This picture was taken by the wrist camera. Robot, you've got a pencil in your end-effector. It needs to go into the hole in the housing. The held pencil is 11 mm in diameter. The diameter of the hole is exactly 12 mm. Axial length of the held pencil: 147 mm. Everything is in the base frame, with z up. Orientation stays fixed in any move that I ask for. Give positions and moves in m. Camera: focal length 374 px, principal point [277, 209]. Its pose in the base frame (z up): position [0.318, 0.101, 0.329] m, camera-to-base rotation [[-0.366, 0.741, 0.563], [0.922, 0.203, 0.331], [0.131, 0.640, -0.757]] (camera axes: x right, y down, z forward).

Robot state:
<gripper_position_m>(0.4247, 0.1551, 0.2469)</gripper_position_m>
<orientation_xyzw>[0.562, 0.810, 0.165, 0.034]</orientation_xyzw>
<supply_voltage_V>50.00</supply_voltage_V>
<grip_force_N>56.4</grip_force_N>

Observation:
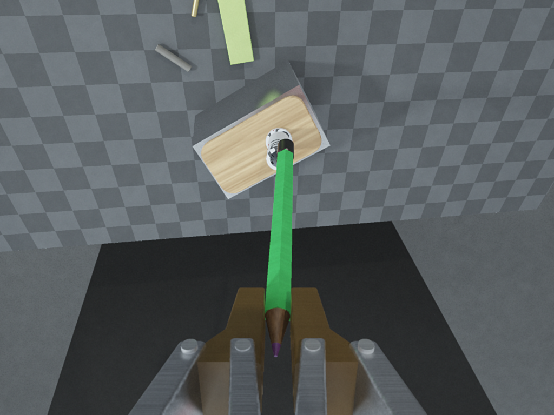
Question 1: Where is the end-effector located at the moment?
(0.4247, 0.1551, 0.2469)
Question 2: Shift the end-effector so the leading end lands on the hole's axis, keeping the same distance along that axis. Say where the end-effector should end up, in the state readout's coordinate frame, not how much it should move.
(0.4357, 0.1542, 0.2488)
